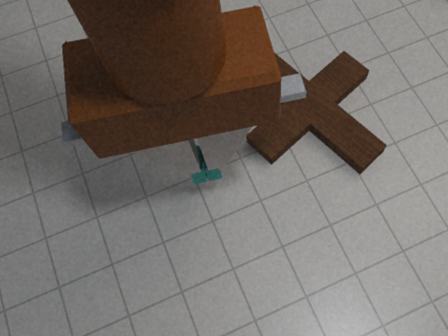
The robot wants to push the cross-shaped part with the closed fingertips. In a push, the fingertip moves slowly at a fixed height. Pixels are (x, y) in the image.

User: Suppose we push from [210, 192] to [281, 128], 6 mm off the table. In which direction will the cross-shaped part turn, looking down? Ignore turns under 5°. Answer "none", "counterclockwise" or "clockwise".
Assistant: none
